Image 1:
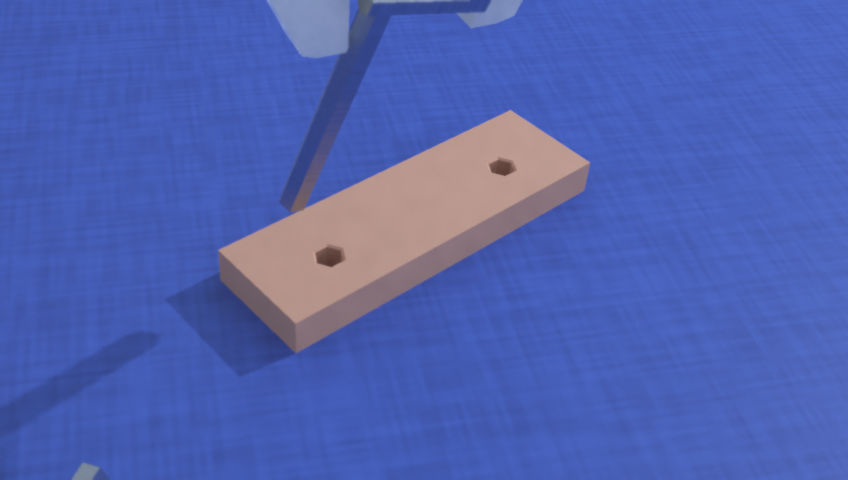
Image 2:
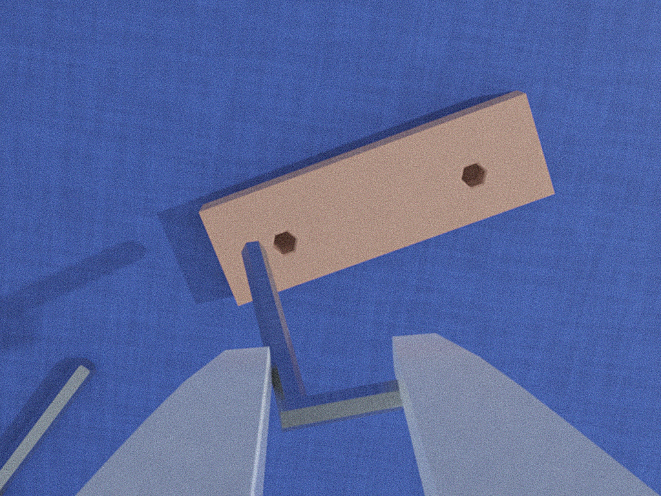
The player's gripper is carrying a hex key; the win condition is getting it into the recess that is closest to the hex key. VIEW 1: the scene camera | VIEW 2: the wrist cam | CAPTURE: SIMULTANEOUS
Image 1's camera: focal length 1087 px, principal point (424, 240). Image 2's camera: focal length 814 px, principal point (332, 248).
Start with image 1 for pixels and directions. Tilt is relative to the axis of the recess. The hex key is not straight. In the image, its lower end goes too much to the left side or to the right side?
left

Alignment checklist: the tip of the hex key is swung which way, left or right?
left

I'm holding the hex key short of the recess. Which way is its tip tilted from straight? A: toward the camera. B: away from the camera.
B

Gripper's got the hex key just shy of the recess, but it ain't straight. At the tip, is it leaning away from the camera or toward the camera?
Away

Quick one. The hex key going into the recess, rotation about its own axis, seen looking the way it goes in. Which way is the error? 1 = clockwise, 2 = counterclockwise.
1

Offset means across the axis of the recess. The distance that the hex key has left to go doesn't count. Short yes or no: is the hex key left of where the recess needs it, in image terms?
Yes

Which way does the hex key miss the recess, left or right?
left
